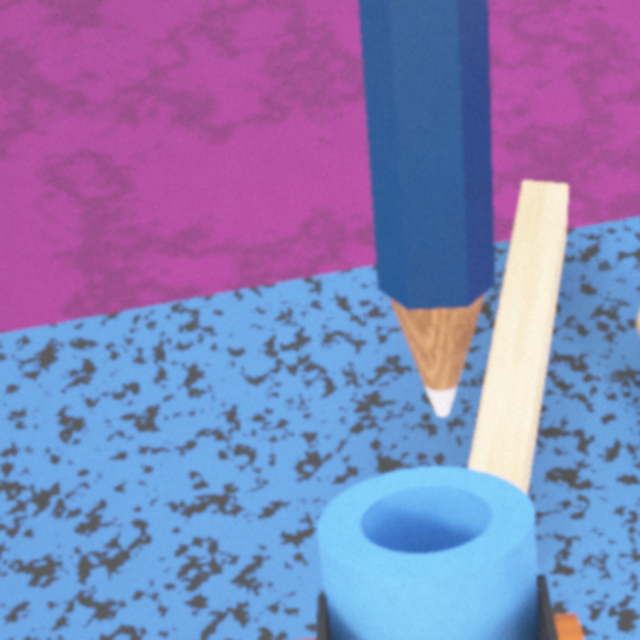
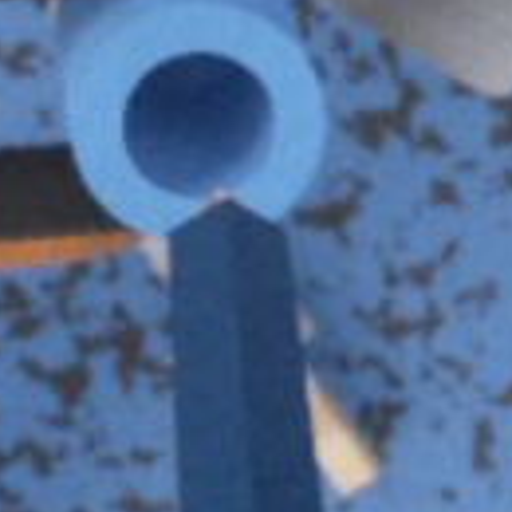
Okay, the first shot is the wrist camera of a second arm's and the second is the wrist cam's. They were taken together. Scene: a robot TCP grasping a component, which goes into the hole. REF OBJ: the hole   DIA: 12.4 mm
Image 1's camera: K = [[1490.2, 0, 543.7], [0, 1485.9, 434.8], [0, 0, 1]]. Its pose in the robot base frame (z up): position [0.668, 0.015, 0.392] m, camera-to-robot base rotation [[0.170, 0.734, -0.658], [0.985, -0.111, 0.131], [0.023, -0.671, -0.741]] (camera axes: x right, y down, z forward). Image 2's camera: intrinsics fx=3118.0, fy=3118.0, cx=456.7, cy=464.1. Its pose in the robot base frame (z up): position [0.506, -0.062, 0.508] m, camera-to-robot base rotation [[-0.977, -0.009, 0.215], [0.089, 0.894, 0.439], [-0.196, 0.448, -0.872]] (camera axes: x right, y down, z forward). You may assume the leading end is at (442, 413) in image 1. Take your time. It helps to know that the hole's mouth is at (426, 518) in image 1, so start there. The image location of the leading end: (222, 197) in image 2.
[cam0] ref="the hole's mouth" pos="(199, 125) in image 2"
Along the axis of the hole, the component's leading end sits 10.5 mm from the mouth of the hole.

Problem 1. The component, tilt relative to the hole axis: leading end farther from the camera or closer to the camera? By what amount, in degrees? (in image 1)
farther, 4°
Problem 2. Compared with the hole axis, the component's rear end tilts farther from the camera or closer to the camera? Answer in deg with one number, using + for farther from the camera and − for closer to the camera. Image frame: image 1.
-4
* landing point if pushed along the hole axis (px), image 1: (450, 512)
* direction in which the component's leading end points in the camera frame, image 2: [-0.10, -0.45, 0.89]
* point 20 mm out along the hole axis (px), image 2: (222, 213)
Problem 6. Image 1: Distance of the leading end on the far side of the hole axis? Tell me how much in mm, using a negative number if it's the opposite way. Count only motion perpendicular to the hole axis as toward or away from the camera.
1
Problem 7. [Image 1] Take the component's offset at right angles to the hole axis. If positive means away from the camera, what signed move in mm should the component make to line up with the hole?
-1 mm
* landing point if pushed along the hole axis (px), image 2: (209, 152)
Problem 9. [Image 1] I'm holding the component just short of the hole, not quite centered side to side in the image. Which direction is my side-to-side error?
Rightward.
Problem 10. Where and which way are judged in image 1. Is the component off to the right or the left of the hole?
It's off to the right.
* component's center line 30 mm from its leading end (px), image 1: (427, 92)
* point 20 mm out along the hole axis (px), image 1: (409, 322)
